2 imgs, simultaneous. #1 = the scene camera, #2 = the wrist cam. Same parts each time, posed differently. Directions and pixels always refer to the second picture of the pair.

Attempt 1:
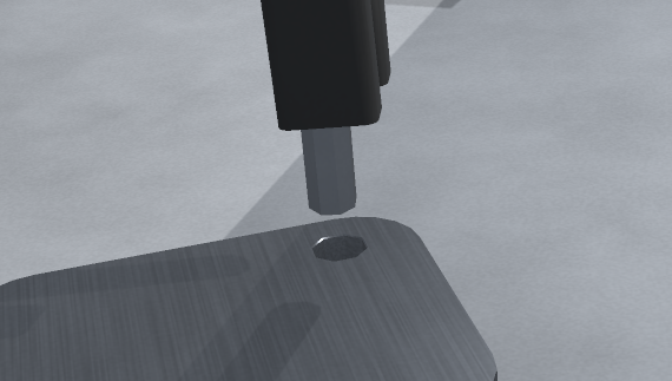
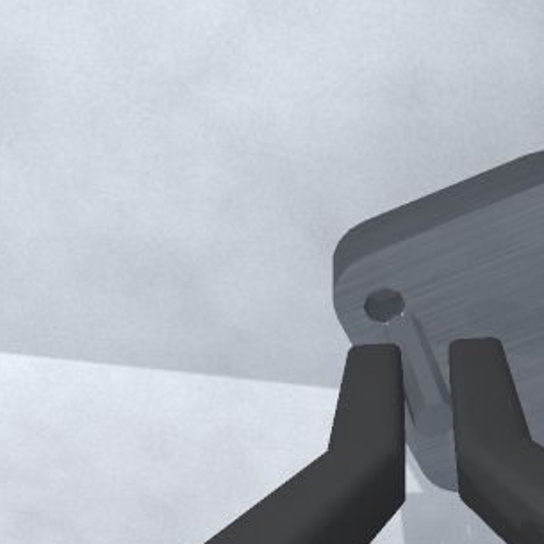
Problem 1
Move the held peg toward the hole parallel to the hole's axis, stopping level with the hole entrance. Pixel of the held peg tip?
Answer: (399, 304)

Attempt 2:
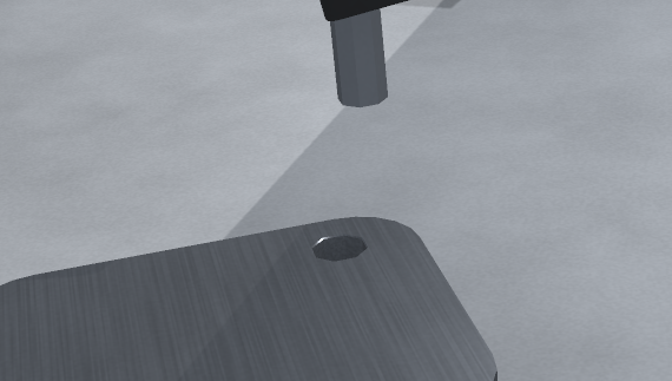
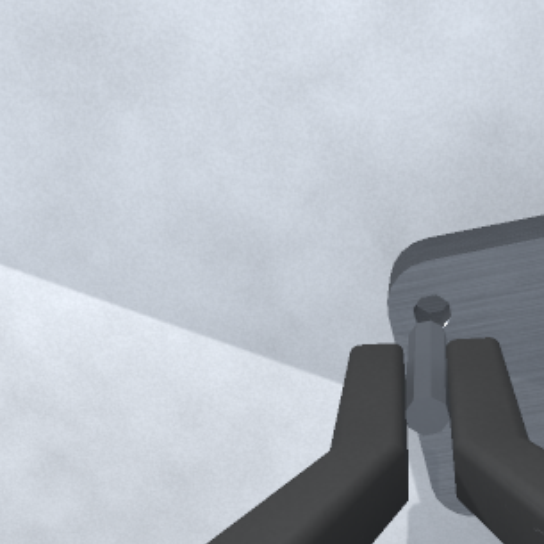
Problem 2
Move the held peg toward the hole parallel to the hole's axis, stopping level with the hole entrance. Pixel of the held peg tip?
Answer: (428, 288)
